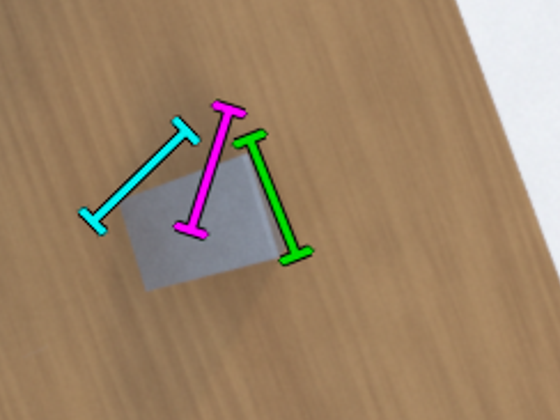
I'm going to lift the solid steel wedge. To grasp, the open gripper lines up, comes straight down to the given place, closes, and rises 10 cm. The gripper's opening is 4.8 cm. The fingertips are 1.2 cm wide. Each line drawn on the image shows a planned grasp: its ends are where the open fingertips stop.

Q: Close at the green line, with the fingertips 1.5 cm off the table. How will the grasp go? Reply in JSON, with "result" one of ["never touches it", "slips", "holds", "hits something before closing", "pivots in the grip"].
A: {"result": "holds"}
